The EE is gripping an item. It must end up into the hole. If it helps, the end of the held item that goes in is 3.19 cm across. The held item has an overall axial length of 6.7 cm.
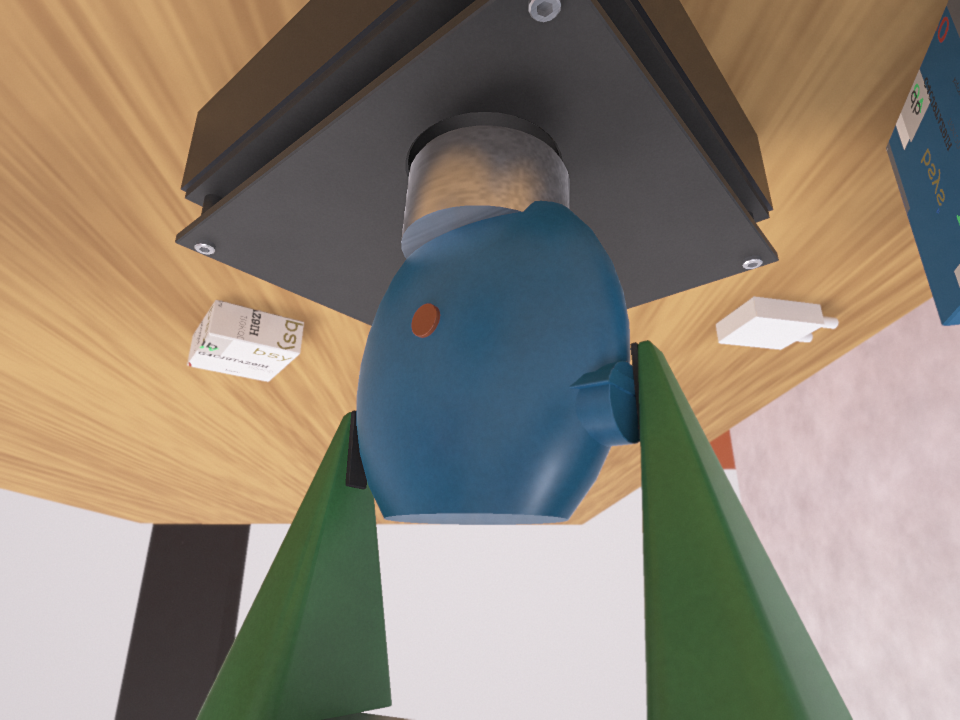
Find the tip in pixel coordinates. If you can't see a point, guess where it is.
x=489, y=178

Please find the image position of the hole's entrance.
x=484, y=170

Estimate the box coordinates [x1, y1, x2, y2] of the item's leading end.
[414, 125, 565, 220]

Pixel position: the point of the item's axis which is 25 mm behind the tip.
x=482, y=290

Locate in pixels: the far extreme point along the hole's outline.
x=484, y=215

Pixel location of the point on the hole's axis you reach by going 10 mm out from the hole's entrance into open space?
x=484, y=209

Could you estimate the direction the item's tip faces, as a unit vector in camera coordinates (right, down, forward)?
[0.06, -0.94, 0.34]

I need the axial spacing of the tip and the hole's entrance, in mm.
7.0

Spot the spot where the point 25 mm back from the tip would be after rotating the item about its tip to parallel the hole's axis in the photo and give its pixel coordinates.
x=490, y=288

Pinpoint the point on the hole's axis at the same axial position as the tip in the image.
x=484, y=198

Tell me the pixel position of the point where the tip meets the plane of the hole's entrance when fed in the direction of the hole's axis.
x=489, y=150

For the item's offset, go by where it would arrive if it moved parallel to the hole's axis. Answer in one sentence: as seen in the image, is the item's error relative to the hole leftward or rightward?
Its error is rightward.

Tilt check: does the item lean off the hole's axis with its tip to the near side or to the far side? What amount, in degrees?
2 degrees to the near side

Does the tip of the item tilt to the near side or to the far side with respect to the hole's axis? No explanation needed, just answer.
near side

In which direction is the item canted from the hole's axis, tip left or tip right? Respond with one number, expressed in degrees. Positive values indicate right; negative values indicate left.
3

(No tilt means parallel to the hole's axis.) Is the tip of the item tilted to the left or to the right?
The tip is tilted to the right.

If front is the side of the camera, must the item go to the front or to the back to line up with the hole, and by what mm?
To the back, 6.3 mm.
